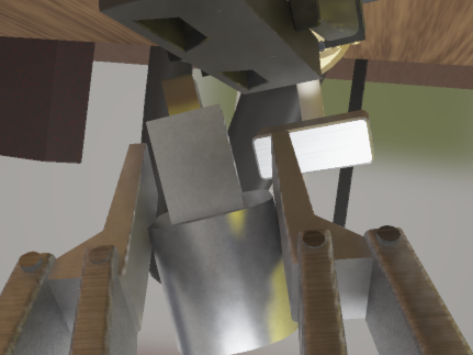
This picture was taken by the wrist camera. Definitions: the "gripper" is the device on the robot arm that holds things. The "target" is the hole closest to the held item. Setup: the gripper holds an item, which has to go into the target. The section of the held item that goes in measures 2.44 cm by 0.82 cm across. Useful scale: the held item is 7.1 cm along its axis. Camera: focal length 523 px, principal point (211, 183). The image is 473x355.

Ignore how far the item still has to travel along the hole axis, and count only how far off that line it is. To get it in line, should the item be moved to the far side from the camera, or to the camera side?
To the camera side, 2.2 mm.

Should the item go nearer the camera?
Yes

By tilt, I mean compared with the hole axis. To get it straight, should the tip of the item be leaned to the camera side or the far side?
Lean it 9° to the far side.

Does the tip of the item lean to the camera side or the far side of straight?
It leans to the camera side, by 9°.

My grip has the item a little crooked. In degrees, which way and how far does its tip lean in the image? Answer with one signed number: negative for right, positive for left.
10°
